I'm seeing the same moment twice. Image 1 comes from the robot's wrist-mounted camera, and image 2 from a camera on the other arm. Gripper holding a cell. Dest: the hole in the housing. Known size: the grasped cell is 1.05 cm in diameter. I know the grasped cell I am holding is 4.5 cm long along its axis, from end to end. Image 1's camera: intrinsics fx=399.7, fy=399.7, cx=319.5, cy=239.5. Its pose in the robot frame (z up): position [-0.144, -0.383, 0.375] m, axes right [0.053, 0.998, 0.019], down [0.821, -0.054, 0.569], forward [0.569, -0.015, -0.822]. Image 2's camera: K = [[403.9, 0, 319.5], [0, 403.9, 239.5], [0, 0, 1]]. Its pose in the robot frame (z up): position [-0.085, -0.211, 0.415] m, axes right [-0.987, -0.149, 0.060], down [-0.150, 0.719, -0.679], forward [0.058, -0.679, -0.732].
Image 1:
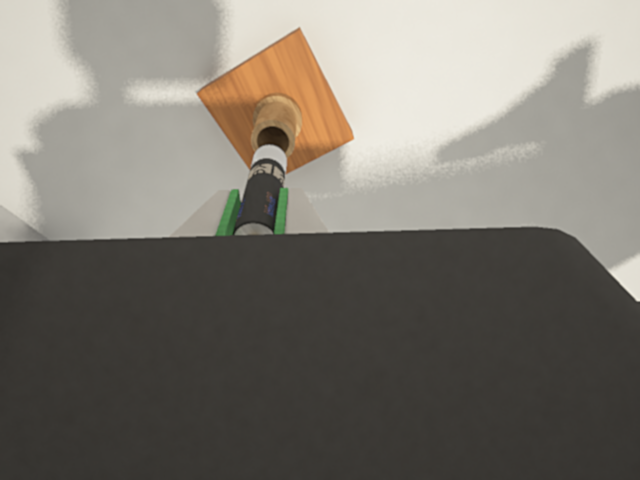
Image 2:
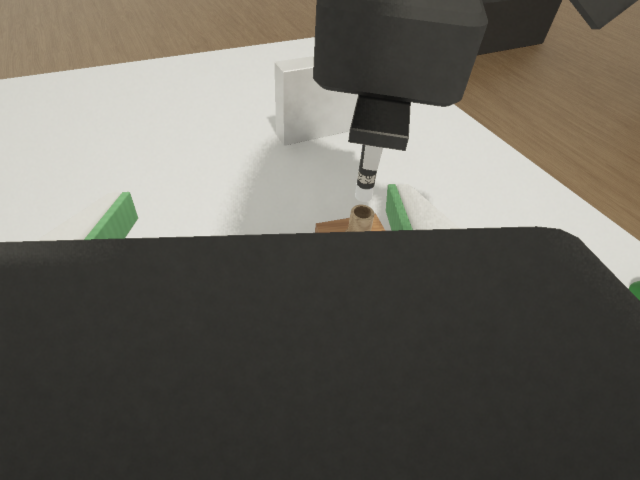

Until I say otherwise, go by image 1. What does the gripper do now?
Move the cell 1.2 mm toward the camera. Then slide it straight in.
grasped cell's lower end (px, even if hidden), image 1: (270, 160)
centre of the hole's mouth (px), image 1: (273, 142)
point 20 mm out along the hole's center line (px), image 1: (267, 166)
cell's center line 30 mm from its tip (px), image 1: (260, 209)
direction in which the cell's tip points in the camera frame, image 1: [-0.02, -0.58, 0.81]
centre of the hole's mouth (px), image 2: (362, 212)
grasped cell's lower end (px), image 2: (363, 196)
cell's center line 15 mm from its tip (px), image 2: (366, 176)
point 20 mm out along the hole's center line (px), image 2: (367, 187)
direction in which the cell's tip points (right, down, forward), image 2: [-0.05, 0.68, 0.73]
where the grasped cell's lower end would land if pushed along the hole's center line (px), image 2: (360, 211)
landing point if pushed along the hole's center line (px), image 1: (273, 145)
